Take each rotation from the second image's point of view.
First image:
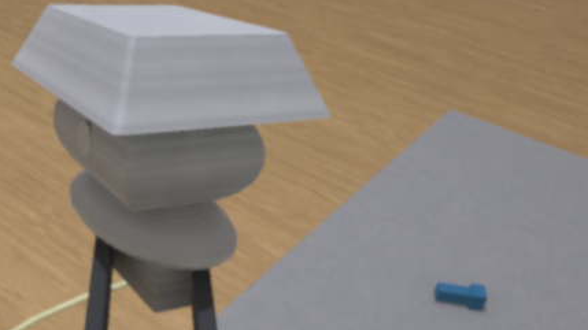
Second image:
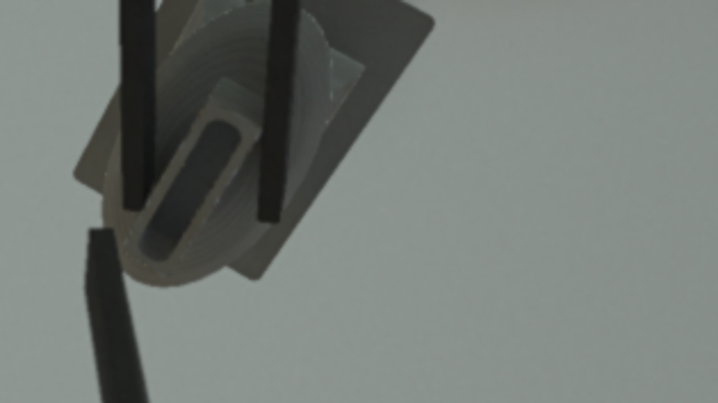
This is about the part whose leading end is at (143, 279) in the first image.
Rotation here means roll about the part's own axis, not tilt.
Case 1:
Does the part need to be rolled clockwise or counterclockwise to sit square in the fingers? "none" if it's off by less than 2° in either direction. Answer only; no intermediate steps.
Counterclockwise

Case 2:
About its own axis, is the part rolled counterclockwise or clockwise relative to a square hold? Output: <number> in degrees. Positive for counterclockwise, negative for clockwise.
-25.9
